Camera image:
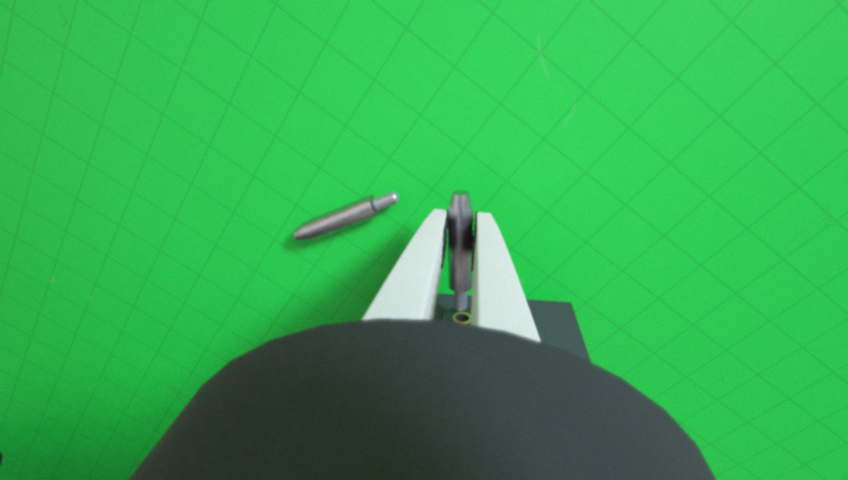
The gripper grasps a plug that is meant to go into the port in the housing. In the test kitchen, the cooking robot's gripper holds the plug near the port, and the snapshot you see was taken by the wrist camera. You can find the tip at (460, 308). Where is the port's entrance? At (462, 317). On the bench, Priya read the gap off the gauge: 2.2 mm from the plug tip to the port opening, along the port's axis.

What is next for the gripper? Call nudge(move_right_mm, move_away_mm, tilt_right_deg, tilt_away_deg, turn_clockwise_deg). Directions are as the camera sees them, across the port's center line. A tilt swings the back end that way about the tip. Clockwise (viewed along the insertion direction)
nudge(1.1, -3.6, 2, -1, 0)
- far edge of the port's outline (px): (462, 313)
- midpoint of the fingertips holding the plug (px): (460, 228)
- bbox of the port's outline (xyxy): [455, 313, 469, 322]
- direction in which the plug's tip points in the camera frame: [0.03, 0.91, 0.42]
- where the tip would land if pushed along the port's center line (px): (460, 312)
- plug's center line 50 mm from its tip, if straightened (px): (465, 198)
